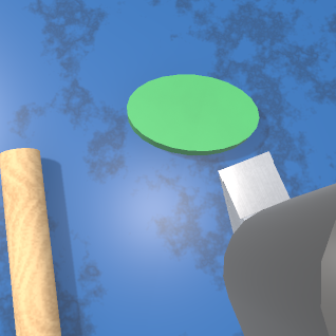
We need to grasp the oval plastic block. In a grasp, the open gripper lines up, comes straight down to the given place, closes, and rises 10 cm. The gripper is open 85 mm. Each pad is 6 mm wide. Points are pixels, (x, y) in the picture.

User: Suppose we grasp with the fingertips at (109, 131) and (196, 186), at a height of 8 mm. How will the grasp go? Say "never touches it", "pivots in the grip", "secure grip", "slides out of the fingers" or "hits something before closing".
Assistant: never touches it
